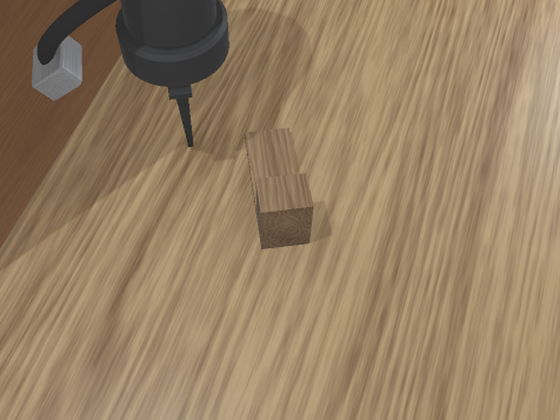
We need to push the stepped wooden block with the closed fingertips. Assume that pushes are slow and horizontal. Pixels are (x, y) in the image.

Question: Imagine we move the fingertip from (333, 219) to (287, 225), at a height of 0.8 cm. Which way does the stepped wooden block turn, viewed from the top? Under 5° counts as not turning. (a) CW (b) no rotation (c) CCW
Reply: a
